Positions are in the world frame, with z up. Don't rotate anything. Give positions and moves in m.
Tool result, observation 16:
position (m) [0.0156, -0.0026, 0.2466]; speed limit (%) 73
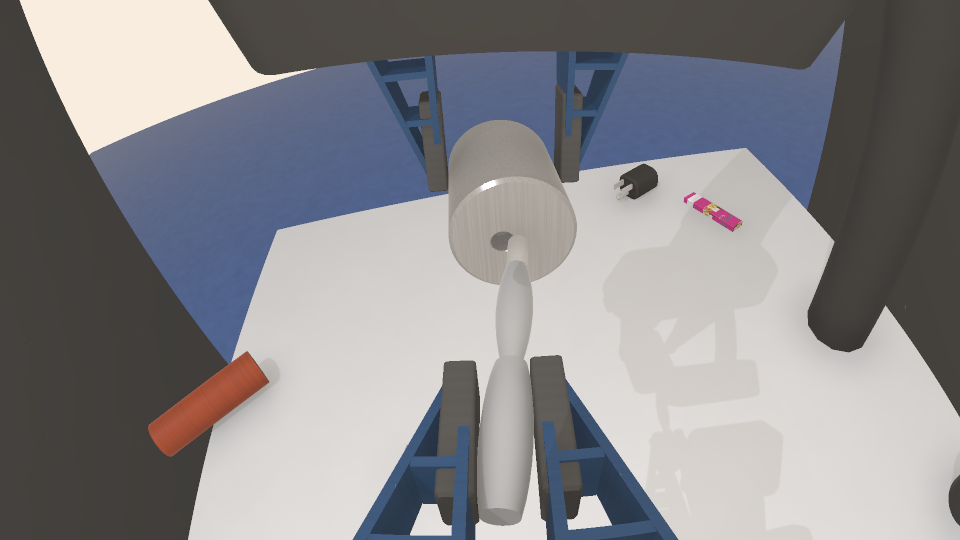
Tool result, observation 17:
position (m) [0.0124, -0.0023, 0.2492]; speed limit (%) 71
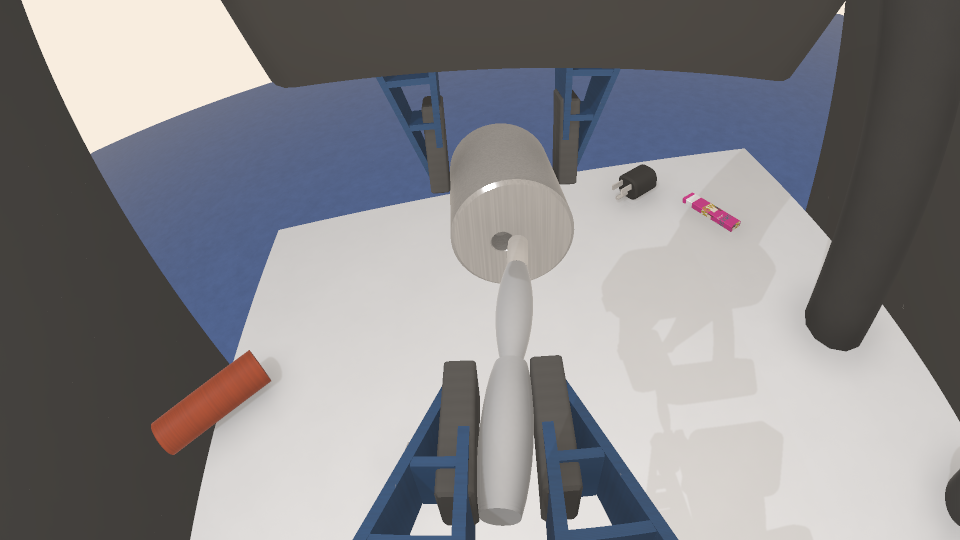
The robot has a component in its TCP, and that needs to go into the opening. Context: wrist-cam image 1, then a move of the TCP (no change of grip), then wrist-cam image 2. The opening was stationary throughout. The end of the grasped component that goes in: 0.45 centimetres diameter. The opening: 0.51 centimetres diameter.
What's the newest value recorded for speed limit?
71%

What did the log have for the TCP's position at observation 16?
[0.0156, -0.0026, 0.2466]
